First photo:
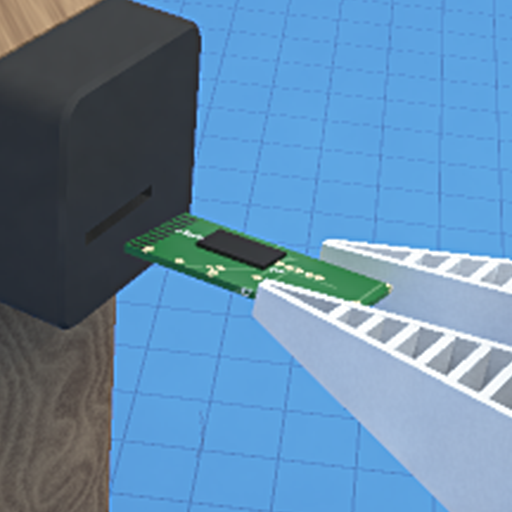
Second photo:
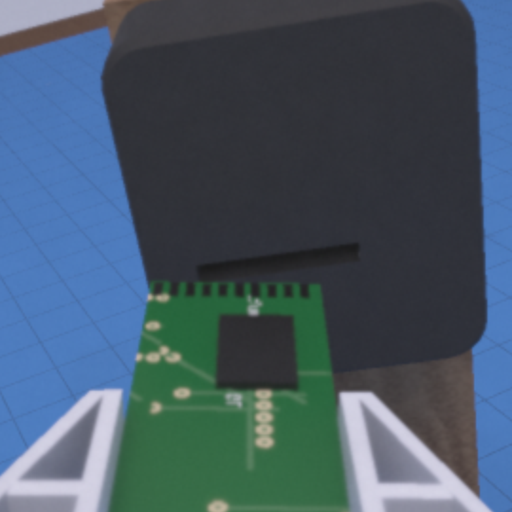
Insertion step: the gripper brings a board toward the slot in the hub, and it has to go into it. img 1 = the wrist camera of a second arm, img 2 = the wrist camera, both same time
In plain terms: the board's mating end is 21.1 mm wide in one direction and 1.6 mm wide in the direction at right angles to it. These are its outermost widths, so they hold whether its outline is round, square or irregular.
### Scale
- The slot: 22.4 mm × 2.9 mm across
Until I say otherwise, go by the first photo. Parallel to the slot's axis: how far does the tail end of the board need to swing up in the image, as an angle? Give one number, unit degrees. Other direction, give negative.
-2
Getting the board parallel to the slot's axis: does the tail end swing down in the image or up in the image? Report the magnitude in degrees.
2 deg down
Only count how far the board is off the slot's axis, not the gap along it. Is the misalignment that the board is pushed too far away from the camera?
No
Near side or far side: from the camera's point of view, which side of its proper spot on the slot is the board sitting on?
Near side
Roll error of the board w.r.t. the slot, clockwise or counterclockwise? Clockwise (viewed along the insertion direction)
clockwise
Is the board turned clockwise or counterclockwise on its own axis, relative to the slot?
clockwise
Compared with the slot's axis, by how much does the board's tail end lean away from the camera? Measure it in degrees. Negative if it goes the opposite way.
-1
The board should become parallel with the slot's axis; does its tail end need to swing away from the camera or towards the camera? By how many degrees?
1 deg away
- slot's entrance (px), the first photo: (119, 215)
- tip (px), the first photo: (155, 231)
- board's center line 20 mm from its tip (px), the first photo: (245, 264)
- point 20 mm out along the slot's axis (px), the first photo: (205, 249)
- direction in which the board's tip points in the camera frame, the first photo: [-0.87, -0.29, 0.41]
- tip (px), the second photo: (235, 288)
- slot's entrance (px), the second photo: (278, 263)
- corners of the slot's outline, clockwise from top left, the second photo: (195, 265), (358, 242), (360, 261), (199, 283)
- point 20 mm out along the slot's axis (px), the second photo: (282, 341)
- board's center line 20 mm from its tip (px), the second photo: (232, 372)
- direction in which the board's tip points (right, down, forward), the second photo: [0.01, -0.48, 0.88]
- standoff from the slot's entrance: 11.8 mm
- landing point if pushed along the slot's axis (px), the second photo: (235, 245)
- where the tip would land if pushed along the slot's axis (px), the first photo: (103, 210)
